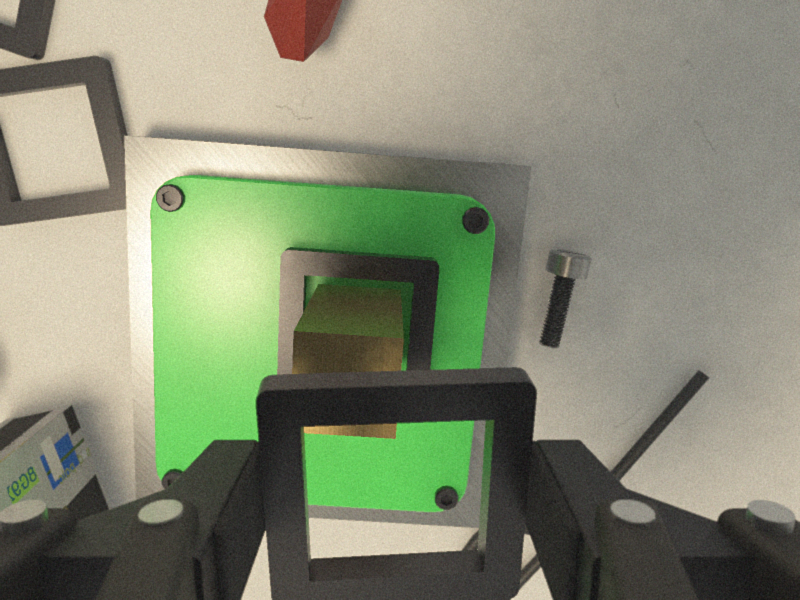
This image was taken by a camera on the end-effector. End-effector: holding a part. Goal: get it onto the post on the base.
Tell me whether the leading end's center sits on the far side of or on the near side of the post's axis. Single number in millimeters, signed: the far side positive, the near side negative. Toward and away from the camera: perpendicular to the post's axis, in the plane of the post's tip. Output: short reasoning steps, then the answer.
Leading end at (395,483), post at (345,386)
Gap along the axis ≈ 26.9 mm
Pushed straight on, it lands at (394,411)
Its miss has a component of 21.0 px to the far side
Scale that way ≈ 4.8 px/mm
Offset = 21.0 / 4.8 = 4.4 mm
Answer: 4.4
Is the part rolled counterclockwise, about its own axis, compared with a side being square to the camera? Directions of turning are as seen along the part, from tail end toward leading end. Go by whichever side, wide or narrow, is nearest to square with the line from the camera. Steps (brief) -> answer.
Across its leading end, its midline runs from (267,489) to (519,478)
Square to the camera, that would run from (269,500) to (519,466)
So it's rolled about 6° clockwise
Answer: No
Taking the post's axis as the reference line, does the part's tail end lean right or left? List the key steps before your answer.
Leading end at (395,483)
10 mm back along its center line: (400,527)
If it were straight, that would be at (395,521)
The difference has a component of 5.7 px right
At about 7.23 px/mm, that's 5.7 / 7.23 = 0.8 mm
Its tail end leans asin(0.8 / 10) = 5° that way, so its leading end points left
Answer: Right
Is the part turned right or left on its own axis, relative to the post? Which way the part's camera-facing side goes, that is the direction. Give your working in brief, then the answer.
Across its leading end, its midline runs from (267,489) to (519,478)
Matched to the post, that would run from (267,481) to (518,485)
So it's rolled about 4° left
Answer: Left
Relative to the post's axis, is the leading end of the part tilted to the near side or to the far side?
Near side
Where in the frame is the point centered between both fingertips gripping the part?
(396,479)
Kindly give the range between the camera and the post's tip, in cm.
12.2 cm
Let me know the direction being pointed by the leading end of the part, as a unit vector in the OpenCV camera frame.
[-0.08, -0.34, 0.94]
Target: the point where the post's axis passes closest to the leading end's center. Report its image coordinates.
(333,452)
